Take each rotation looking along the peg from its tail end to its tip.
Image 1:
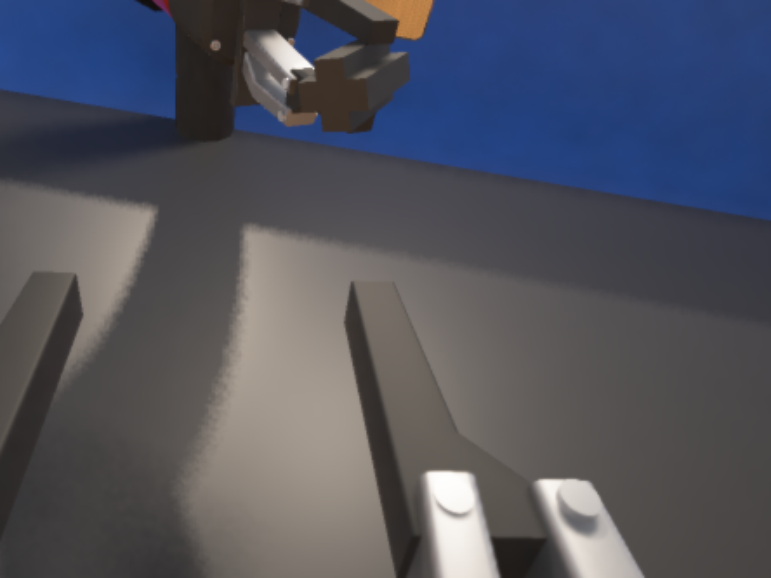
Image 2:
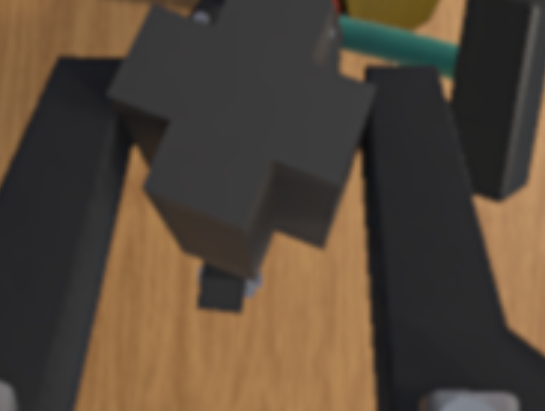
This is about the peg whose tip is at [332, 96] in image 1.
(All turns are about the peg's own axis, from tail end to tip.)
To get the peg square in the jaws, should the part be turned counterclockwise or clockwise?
counterclockwise
